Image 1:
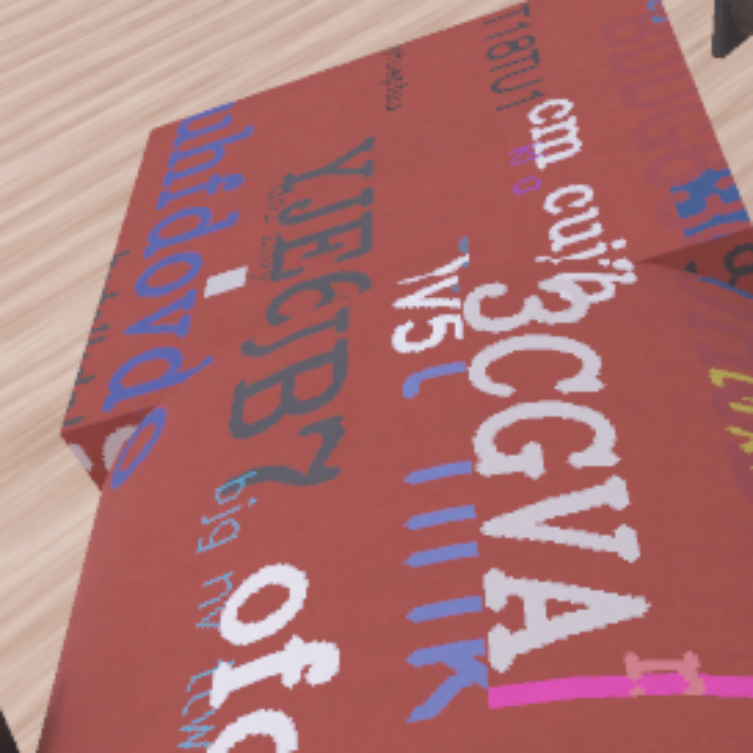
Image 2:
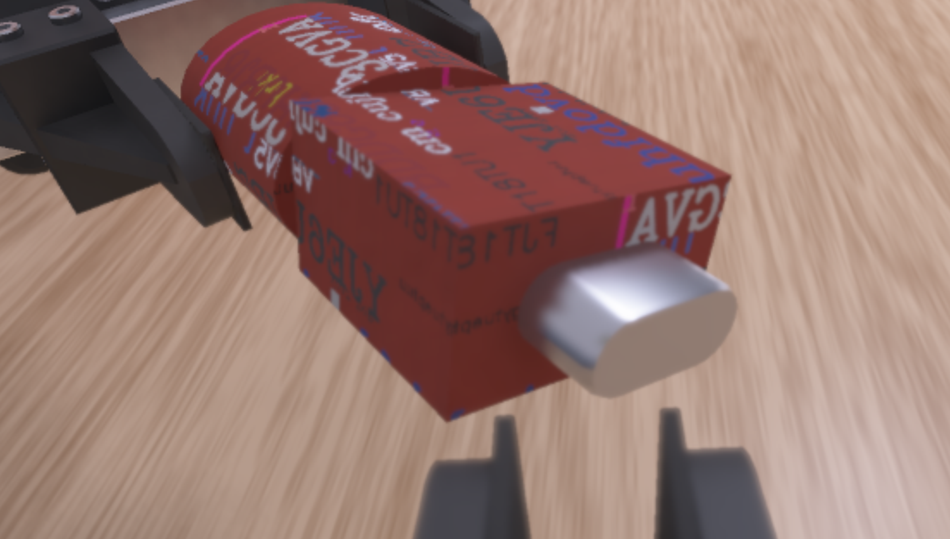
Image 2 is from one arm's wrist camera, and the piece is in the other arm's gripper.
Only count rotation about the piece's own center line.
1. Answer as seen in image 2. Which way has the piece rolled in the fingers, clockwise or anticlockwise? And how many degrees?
Clockwise, 16°
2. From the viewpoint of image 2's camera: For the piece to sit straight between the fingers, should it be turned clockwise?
No
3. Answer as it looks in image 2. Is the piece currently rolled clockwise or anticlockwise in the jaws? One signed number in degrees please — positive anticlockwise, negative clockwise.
-16
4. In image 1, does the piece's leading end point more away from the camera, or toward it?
Away
